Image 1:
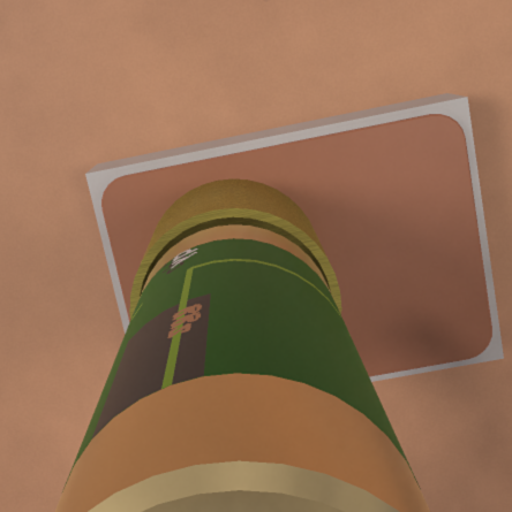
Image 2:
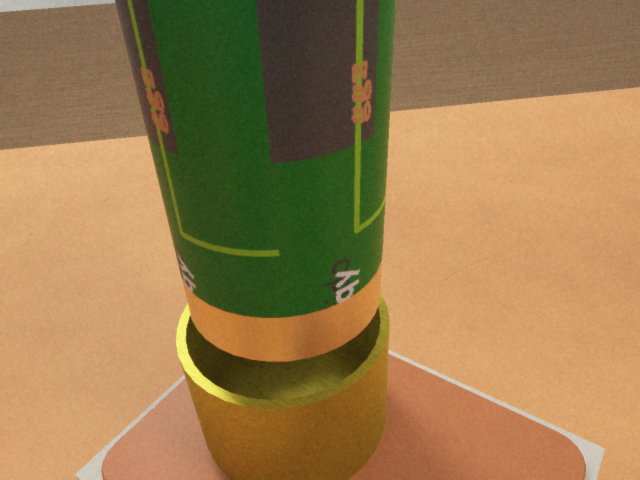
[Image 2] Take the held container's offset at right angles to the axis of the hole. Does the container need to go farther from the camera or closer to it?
Closer to the camera, by 1 mm.
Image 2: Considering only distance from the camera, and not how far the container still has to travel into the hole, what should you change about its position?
Move it closer to the camera
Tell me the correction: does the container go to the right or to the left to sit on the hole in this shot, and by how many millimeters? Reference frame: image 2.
To the left, 2 millimeters
